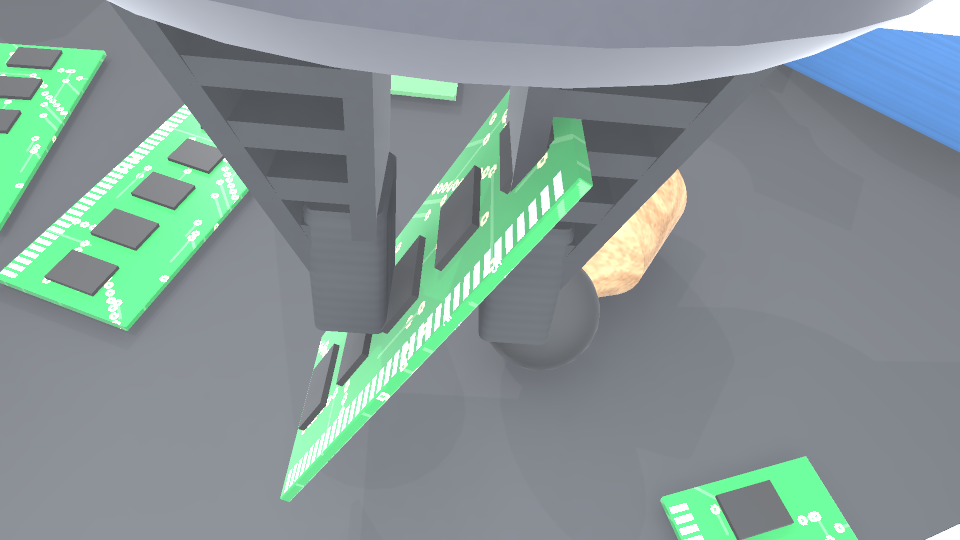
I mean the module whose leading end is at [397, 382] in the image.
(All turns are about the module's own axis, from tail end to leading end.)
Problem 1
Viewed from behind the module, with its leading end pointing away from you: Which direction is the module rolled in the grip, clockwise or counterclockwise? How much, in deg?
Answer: counterclockwise, 28 degrees
